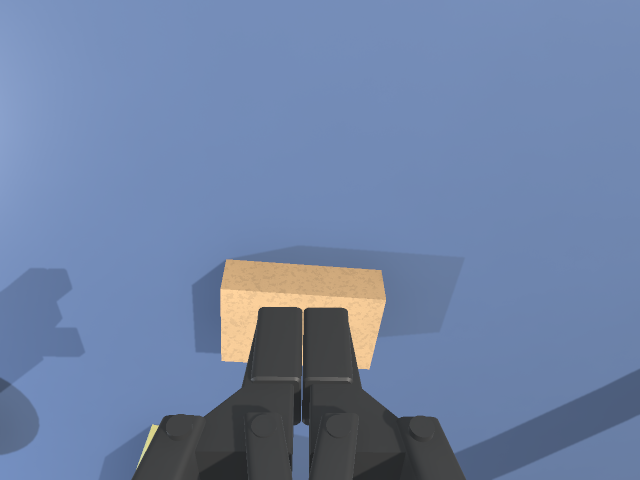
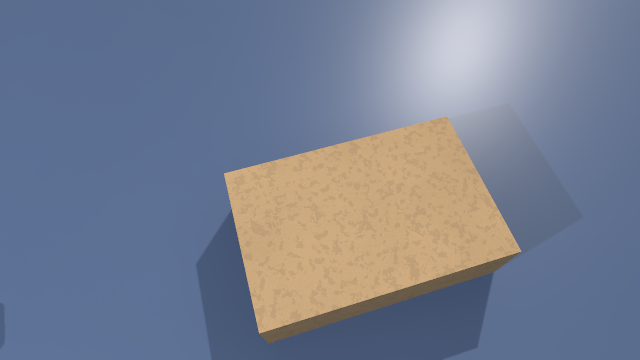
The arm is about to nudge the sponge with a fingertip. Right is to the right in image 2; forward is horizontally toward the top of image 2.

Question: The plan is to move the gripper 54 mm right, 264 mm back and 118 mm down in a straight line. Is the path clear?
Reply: Yes
